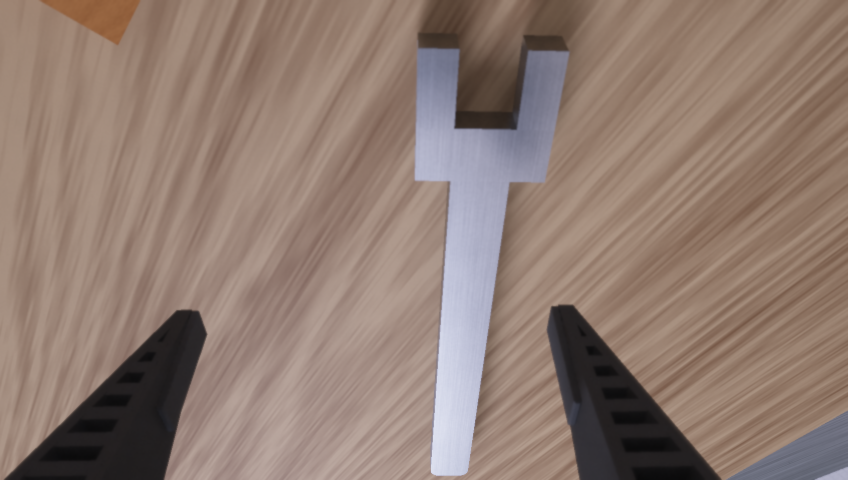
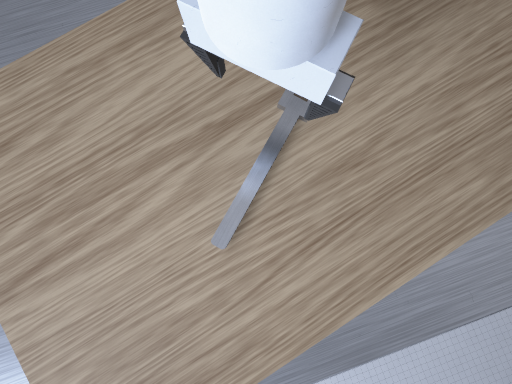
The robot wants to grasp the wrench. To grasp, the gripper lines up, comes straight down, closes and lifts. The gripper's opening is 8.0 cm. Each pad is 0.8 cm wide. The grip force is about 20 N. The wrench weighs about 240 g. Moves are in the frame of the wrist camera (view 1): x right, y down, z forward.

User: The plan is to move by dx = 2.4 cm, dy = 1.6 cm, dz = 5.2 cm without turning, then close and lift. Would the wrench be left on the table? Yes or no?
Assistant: Yes

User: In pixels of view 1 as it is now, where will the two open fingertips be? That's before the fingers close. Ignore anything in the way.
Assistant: [339, 349] and [590, 345]

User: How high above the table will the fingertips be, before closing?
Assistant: 1.7 cm

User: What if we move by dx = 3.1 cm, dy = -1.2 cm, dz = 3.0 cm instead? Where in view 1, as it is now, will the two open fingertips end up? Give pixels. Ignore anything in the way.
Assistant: [353, 264] and [636, 260]

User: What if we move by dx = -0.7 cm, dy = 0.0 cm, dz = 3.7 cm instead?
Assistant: [227, 304] and [499, 301]

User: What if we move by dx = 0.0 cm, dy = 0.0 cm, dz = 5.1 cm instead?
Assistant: [262, 299] and [515, 296]

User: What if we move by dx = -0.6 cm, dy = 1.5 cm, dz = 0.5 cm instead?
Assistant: [187, 380] and [521, 375]
